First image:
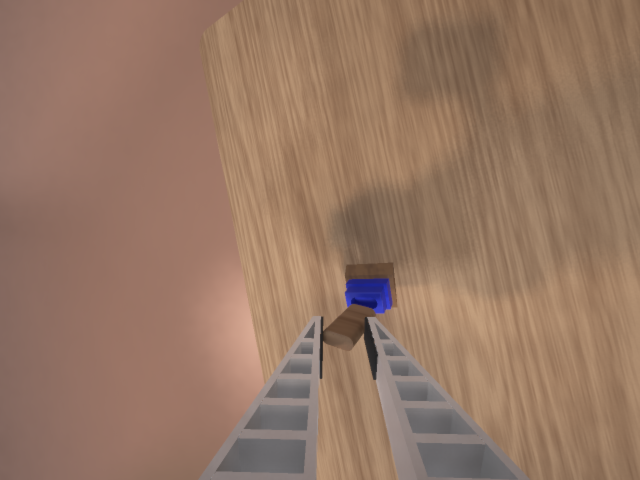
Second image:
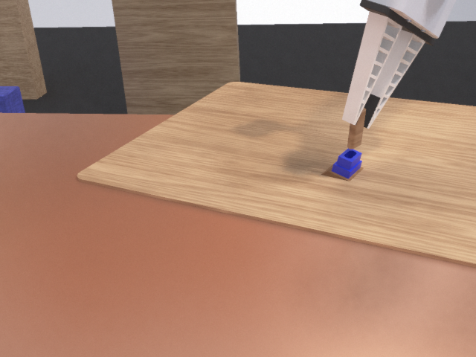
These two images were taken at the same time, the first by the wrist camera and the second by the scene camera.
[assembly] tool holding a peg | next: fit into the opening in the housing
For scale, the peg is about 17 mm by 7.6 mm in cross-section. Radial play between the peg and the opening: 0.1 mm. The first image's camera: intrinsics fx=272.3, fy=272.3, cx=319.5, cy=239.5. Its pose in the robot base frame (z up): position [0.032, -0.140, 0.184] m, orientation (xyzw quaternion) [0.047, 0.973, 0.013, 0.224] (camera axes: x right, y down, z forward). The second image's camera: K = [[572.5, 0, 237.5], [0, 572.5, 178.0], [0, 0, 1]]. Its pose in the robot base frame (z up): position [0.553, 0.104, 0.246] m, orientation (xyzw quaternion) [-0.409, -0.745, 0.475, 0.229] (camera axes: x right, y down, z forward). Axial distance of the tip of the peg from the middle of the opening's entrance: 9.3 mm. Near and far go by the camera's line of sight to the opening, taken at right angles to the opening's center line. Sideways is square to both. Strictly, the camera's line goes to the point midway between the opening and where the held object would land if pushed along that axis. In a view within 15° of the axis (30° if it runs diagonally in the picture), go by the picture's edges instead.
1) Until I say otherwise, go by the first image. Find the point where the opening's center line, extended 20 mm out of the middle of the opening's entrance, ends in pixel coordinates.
(354, 320)
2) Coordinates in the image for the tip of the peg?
(362, 311)
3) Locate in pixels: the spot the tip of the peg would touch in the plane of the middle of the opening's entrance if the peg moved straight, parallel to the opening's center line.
(366, 304)
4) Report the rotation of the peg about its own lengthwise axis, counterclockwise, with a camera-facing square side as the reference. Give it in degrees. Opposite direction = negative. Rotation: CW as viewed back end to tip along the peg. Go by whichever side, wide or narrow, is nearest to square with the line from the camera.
+32
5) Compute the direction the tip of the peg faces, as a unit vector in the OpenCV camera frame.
[0.47, -0.16, 0.87]
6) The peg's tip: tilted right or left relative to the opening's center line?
right
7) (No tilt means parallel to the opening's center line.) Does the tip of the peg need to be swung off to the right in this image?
No.
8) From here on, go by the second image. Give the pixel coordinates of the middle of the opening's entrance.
(350, 154)
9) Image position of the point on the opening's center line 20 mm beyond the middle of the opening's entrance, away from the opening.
(355, 136)
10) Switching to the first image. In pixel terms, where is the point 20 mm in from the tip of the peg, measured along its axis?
(349, 325)
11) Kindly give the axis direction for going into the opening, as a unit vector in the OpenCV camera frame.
[0.40, -0.27, 0.87]
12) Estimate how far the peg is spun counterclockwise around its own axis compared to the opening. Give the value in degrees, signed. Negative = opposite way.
-12
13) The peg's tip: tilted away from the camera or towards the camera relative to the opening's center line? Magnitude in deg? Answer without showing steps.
4 degrees away
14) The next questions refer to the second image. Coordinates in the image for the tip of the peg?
(354, 145)
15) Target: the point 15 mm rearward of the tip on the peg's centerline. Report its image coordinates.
(356, 131)
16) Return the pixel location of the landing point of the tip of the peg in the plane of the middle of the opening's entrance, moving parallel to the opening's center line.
(351, 154)
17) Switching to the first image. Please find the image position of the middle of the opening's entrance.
(363, 303)
